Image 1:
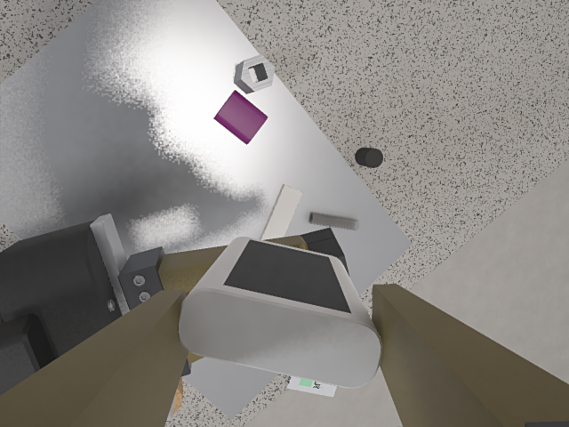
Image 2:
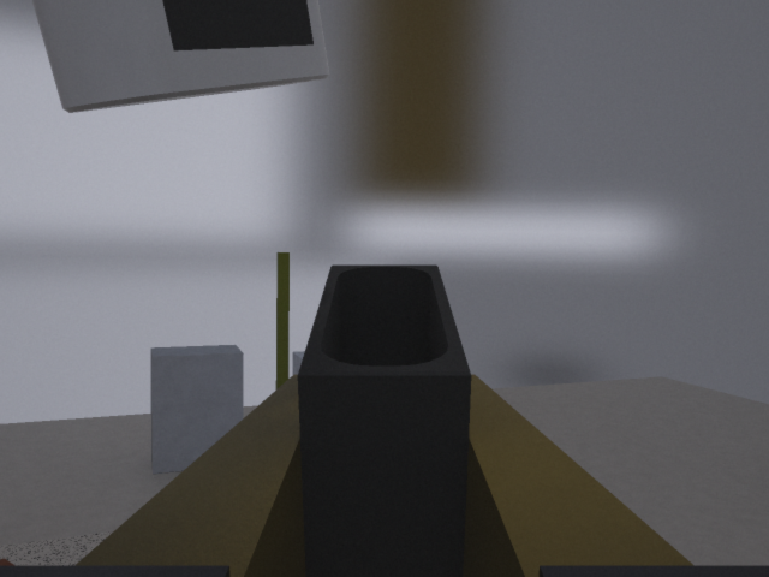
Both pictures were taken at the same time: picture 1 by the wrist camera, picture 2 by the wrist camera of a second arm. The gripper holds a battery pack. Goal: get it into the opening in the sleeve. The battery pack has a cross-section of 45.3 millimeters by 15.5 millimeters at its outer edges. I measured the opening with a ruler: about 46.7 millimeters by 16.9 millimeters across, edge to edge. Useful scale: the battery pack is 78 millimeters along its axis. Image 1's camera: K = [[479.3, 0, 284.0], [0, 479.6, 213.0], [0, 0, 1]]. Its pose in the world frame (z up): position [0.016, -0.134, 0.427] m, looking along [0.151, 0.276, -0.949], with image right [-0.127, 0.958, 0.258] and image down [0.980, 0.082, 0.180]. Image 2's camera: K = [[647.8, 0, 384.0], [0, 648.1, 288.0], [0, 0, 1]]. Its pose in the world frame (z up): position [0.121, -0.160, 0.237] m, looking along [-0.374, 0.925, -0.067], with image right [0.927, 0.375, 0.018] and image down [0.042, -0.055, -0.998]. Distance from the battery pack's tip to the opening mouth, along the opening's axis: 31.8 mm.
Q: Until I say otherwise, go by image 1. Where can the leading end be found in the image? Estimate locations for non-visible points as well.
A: (284, 265)
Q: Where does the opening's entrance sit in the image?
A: (295, 290)
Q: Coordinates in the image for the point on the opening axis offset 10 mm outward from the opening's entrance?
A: (297, 298)
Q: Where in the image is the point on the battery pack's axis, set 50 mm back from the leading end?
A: (282, 302)
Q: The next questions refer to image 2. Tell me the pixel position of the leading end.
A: (217, 93)
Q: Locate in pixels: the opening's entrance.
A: (384, 305)
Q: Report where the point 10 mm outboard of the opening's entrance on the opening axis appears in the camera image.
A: (384, 243)
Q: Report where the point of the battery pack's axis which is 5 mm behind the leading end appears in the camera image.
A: (210, 56)
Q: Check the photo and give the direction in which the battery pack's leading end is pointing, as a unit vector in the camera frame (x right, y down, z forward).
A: [0.14, 0.94, 0.31]
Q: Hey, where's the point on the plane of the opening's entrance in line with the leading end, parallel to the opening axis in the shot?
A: (233, 306)
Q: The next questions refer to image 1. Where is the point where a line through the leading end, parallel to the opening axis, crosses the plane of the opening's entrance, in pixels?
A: (282, 242)
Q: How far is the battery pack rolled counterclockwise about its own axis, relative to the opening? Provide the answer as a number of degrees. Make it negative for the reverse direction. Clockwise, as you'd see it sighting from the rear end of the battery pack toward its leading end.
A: -27.0
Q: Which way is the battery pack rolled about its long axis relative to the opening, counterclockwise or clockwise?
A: clockwise
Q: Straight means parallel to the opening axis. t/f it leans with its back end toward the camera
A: true
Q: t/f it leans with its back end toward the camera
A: true
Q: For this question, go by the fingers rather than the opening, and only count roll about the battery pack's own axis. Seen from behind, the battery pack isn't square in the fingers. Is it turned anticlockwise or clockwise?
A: clockwise
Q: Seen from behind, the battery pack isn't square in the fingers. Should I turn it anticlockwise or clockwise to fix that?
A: anticlockwise
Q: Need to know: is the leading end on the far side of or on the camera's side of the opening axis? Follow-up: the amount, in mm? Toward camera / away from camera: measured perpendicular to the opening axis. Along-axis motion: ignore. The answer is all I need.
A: camera's side, 23 mm
